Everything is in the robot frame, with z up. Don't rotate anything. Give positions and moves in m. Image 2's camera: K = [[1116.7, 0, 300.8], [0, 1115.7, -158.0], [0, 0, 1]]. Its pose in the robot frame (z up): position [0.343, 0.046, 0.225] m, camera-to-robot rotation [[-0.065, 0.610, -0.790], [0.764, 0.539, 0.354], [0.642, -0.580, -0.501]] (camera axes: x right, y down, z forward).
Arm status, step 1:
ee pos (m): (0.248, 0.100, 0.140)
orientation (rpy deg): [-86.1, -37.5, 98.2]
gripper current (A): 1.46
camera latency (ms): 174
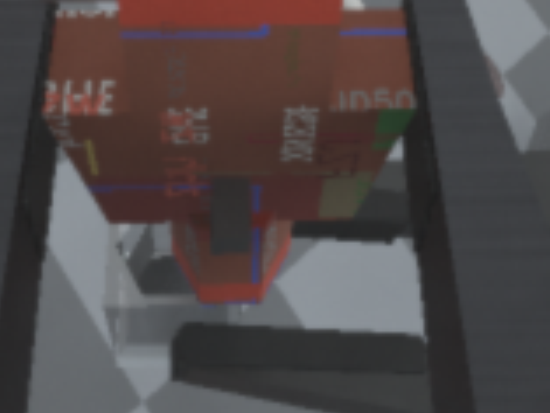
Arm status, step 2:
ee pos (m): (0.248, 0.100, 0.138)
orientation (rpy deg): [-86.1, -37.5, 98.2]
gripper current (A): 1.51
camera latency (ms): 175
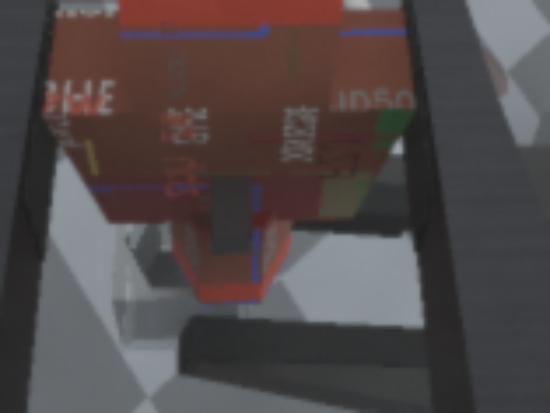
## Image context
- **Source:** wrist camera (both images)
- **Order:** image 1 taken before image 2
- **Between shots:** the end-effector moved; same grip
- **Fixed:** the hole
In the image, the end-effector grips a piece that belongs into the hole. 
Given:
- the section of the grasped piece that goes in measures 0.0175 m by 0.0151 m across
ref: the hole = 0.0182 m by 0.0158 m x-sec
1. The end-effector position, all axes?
(0.248, 0.100, 0.138)
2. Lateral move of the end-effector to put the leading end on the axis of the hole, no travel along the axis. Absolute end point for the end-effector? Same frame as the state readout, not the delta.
(0.244, 0.093, 0.134)
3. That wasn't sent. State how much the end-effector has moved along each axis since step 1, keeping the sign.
(0.000, 0.000, -0.002)
